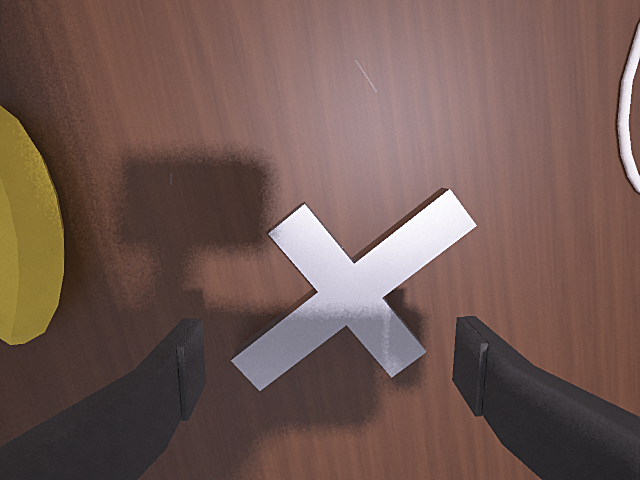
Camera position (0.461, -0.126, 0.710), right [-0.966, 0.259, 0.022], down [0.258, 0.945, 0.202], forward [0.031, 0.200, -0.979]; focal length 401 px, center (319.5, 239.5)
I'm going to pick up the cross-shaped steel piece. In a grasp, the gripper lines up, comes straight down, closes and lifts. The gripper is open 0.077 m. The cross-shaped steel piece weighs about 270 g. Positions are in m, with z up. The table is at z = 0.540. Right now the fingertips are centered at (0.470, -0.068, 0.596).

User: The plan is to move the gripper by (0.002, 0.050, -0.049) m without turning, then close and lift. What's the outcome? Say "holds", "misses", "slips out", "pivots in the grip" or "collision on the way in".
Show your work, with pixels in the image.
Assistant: Open fingertips: (262, 401) and (432, 398)
Their height above the table: 0.007 m
Way in: a finger hits the cross-shaped steel piece at (259, 390).
Answer: collision on the way in

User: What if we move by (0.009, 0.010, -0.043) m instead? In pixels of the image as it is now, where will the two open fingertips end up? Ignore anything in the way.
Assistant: (218, 329) and (401, 327)

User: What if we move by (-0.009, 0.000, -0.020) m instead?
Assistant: (244, 317) and (459, 315)

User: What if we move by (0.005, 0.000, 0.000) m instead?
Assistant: (189, 355) and (438, 352)
